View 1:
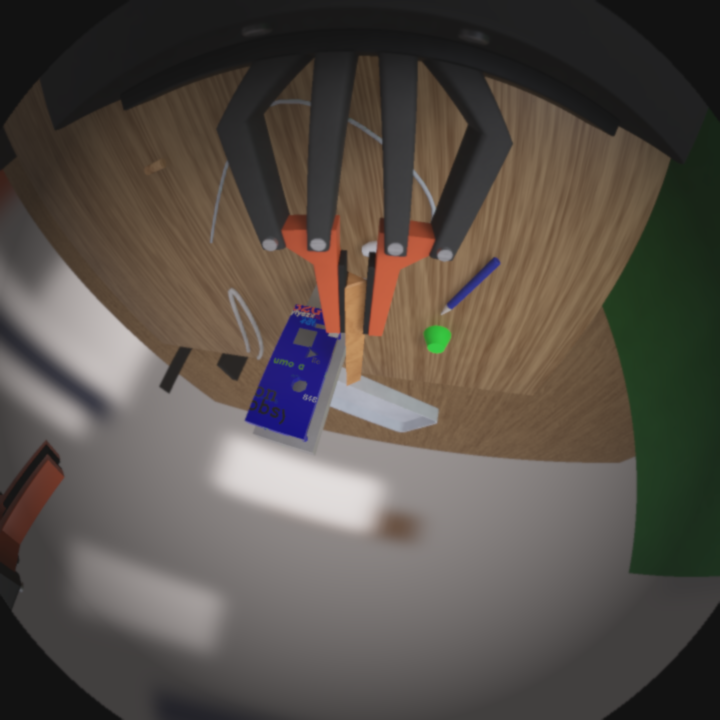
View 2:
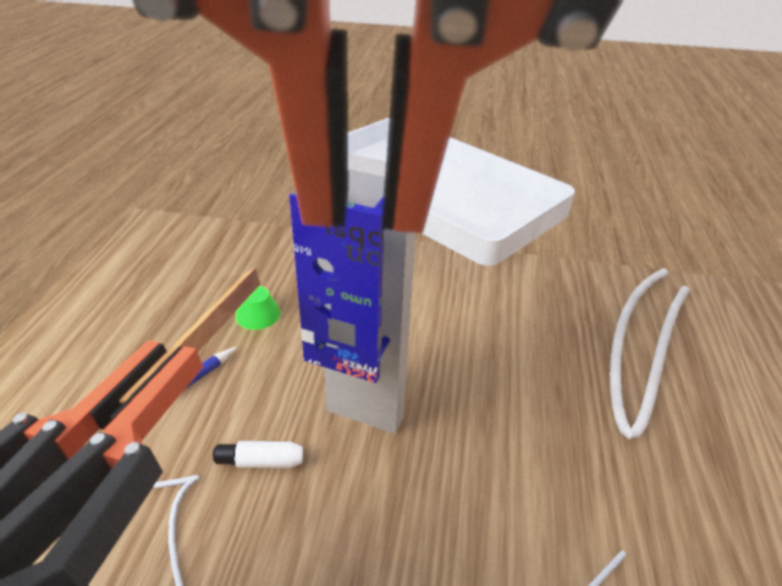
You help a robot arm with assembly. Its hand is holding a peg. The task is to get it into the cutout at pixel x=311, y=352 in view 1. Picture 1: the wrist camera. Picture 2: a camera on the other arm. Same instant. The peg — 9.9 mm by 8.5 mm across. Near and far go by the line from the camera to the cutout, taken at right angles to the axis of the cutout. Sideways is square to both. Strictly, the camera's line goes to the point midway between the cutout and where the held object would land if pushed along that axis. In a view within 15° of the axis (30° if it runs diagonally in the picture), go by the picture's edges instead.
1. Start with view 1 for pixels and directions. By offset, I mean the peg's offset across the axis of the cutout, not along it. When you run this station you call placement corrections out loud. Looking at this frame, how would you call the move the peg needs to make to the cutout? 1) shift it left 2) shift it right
1
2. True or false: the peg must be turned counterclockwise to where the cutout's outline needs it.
False
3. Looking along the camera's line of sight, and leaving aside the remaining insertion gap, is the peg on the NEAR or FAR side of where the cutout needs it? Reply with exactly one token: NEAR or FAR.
NEAR
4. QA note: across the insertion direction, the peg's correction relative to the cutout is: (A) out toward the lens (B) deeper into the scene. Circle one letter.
B
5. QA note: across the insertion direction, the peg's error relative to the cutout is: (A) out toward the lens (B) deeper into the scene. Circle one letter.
A
